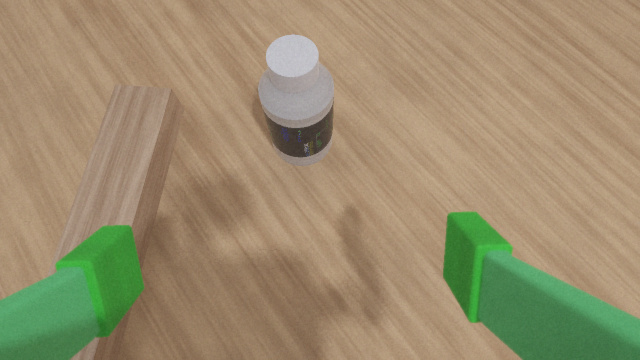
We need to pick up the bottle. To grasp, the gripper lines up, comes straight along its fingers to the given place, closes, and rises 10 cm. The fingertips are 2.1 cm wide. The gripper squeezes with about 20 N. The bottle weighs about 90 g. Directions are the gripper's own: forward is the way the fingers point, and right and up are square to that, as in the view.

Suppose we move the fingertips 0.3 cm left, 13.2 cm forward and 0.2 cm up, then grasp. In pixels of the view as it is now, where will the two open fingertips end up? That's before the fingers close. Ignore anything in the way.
(224, 153) and (373, 147)

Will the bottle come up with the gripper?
No

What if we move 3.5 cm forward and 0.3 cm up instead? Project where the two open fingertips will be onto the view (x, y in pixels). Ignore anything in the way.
(176, 207) and (416, 198)

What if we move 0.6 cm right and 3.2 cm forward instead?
(190, 216) and (434, 206)
